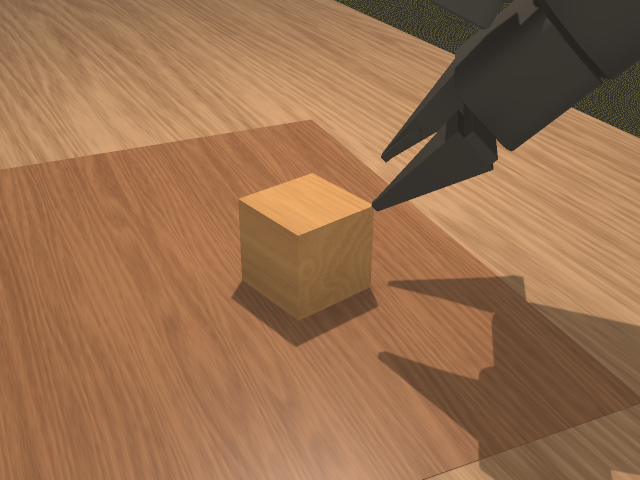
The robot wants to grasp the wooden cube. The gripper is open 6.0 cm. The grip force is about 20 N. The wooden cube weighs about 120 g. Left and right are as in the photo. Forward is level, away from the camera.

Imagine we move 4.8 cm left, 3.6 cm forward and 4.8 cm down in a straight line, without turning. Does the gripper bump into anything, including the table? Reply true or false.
true
